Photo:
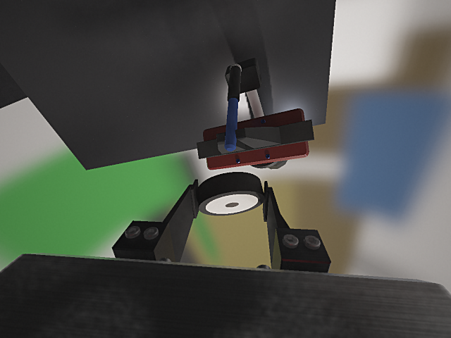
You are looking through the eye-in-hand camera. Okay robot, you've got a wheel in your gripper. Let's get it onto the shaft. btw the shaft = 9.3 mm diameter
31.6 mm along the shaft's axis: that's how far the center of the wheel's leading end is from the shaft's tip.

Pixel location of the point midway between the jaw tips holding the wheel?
(230, 194)
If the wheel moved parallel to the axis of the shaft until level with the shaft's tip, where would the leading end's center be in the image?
(231, 150)
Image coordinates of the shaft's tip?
(230, 149)
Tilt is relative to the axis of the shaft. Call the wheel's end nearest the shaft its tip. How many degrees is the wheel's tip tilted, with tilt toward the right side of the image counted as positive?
-12°
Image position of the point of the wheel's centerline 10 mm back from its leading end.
(231, 199)
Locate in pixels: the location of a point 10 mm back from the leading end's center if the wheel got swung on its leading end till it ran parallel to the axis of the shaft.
(228, 200)
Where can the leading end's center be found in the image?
(229, 186)
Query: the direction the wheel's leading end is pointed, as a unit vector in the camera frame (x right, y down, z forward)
[-0.14, -0.86, 0.49]
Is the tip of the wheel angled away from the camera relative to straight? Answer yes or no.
yes
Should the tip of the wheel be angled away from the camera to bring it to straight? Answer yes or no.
no
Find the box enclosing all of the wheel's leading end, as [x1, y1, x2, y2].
[197, 171, 260, 199]
